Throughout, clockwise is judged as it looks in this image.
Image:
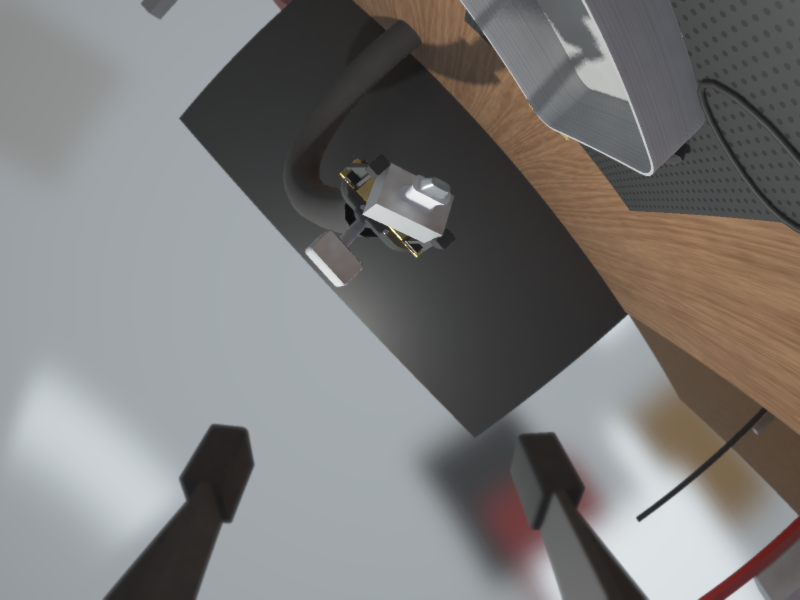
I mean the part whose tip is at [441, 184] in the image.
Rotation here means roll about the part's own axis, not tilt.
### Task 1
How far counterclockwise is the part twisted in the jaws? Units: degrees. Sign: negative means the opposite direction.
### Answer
24

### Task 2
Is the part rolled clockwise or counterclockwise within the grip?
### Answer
counterclockwise
